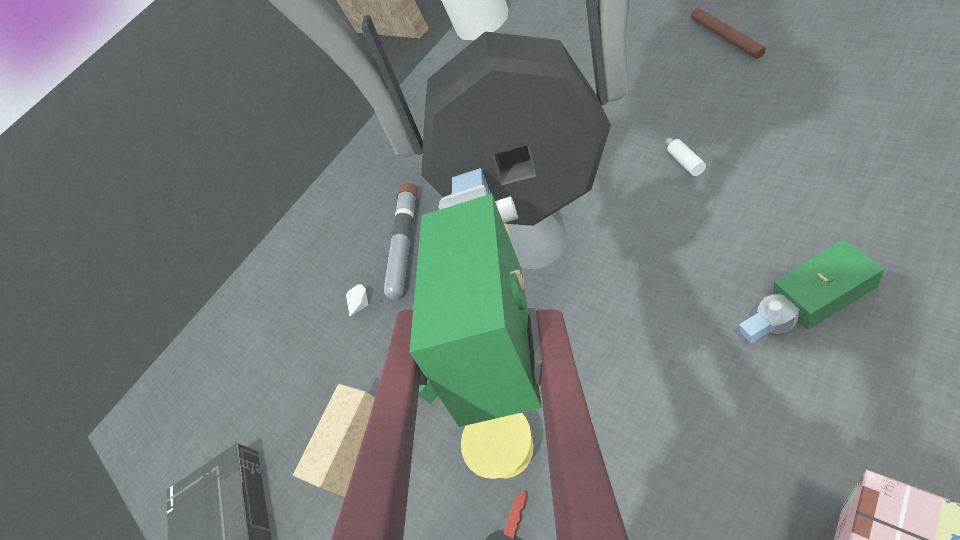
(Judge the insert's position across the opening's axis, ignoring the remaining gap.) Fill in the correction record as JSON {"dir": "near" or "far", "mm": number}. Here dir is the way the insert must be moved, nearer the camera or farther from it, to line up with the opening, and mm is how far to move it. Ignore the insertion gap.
{"dir": "near", "mm": 3}

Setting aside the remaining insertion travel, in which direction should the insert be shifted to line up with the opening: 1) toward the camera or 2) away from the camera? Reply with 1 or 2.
1

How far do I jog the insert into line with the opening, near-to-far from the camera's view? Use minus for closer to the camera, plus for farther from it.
-3 mm

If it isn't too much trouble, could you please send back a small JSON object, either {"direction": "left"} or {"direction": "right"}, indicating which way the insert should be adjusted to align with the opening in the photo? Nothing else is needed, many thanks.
{"direction": "right"}

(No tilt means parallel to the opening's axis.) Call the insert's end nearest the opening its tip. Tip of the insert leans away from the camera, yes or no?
Yes

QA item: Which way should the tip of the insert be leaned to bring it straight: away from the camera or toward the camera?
The tip should be leaned 1.7° toward the camera.

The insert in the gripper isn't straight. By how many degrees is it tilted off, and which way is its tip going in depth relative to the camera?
1.7°, tip away from the camera

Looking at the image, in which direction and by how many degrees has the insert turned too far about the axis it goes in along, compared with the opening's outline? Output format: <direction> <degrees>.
counterclockwise 3.4

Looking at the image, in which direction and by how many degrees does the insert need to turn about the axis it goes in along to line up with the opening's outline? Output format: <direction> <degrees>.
clockwise 3.4

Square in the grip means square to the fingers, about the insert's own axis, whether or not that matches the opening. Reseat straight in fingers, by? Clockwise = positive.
+19.1°

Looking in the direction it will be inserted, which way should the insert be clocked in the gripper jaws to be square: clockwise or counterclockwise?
Clockwise
